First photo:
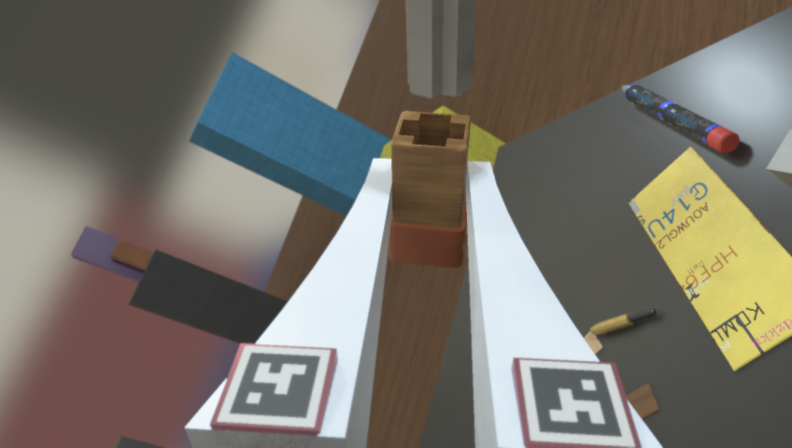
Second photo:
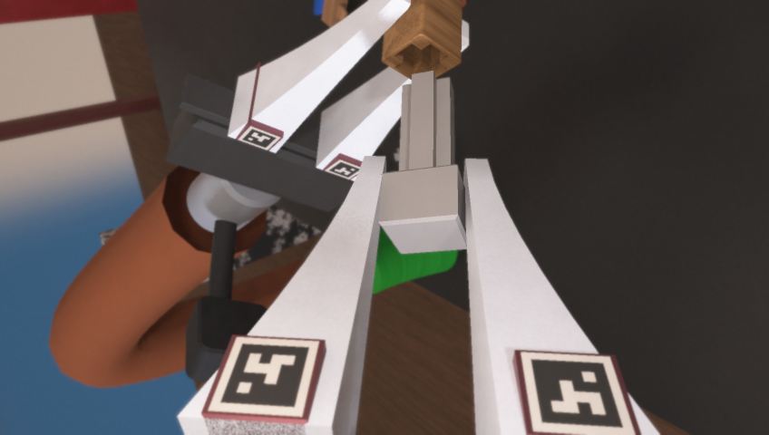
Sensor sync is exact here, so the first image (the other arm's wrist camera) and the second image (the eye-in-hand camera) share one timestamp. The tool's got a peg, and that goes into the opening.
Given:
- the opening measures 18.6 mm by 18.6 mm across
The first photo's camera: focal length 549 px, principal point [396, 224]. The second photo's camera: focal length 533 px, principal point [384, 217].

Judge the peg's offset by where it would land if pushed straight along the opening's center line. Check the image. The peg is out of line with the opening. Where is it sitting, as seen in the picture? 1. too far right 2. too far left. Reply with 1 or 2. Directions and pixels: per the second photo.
1
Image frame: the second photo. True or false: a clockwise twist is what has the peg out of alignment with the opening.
True
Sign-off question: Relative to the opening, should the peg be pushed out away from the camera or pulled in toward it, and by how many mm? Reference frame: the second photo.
Out away from the camera, 1.2 mm
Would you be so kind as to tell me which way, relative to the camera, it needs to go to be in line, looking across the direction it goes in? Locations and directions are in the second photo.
Away from the camera
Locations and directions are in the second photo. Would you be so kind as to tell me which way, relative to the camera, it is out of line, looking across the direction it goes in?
Toward the camera
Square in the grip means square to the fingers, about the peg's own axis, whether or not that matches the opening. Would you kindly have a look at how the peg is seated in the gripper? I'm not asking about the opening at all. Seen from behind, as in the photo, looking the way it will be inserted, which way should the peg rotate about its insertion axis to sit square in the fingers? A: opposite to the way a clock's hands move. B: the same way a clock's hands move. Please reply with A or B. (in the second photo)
B
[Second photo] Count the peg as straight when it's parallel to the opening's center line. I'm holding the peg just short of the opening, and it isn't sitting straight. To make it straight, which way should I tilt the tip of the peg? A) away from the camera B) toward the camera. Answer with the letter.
B
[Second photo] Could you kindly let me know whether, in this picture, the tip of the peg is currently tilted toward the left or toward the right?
The tip is tilted toward the left.
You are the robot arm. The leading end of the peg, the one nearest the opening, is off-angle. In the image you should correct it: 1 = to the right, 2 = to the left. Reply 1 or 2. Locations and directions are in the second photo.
1
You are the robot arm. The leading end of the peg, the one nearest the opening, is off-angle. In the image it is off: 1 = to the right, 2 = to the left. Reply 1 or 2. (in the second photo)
2
